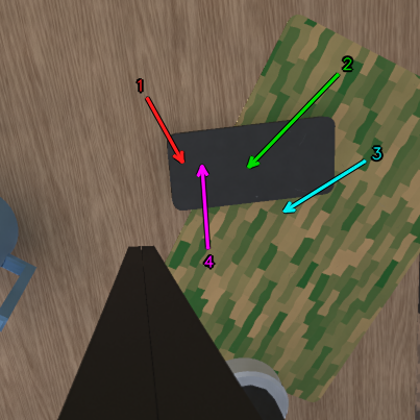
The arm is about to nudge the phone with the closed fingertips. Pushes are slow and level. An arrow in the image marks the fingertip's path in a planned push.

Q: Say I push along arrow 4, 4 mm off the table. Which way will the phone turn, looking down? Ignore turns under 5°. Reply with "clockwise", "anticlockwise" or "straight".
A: clockwise
